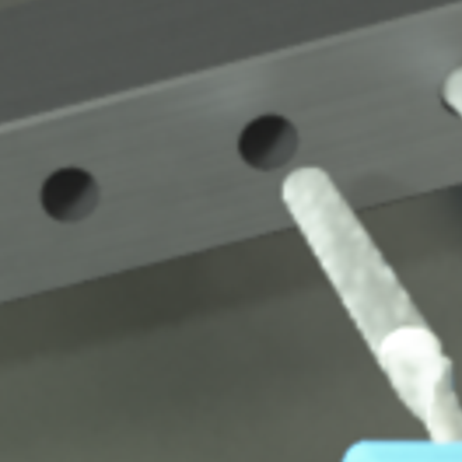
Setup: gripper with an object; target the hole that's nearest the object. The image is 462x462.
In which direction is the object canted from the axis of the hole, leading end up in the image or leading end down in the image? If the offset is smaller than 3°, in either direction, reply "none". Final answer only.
none

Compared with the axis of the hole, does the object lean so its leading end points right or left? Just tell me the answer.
Right

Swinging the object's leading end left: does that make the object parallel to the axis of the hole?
Yes

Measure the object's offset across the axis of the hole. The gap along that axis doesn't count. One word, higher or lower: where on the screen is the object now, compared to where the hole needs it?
lower

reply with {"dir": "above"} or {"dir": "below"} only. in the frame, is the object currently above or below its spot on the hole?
{"dir": "below"}

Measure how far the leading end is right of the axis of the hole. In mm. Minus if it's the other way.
1

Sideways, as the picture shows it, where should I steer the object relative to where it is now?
Further left
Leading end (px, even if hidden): (306, 188)
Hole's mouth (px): (268, 142)
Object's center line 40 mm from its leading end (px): (452, 421)
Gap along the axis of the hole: 8 mm
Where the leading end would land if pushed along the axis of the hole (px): (282, 156)
